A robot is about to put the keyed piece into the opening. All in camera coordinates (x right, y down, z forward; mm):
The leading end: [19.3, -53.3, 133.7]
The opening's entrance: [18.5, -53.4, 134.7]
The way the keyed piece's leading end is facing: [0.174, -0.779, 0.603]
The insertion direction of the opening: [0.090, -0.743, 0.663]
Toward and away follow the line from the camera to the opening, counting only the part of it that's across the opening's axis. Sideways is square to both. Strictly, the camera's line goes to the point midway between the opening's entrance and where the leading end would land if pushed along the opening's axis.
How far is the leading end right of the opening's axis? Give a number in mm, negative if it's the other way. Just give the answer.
0.9
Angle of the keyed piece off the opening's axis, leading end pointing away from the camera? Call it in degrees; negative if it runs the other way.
-3
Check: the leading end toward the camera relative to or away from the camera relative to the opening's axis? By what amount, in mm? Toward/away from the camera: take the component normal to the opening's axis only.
Toward, 0.6 mm
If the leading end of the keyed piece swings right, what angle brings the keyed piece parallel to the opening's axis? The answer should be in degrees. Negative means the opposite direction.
-5
